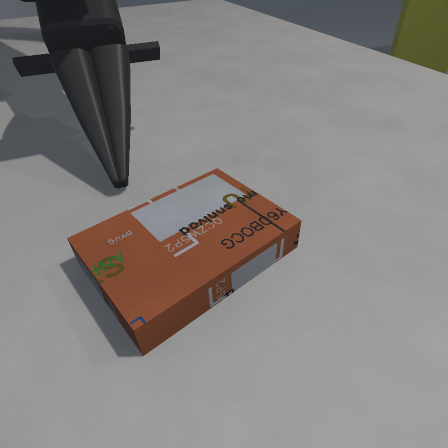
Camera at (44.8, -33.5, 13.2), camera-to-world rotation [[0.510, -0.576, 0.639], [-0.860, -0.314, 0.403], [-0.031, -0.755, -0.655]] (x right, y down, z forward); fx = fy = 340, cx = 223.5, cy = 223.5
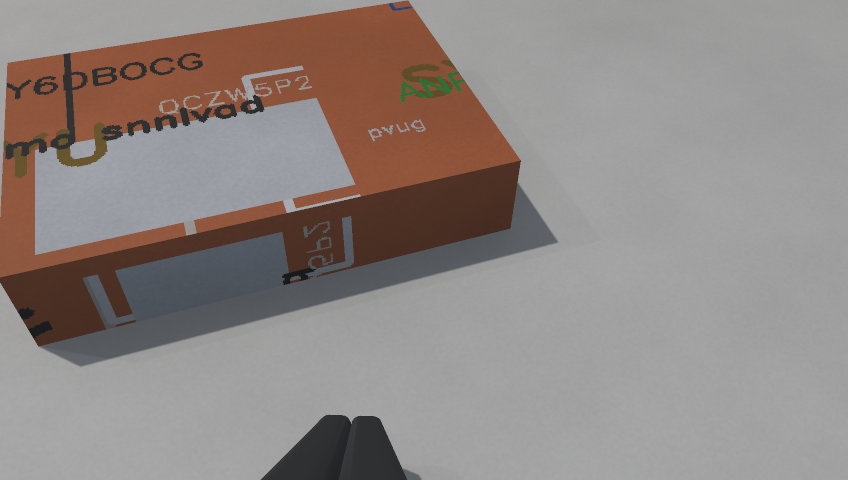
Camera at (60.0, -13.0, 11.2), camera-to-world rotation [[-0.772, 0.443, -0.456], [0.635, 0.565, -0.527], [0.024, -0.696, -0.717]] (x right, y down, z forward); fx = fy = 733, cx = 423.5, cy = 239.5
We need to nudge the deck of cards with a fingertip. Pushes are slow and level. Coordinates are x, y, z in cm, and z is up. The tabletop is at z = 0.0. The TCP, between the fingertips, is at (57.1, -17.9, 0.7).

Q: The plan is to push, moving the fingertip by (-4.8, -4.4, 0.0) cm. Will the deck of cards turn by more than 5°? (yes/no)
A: yes
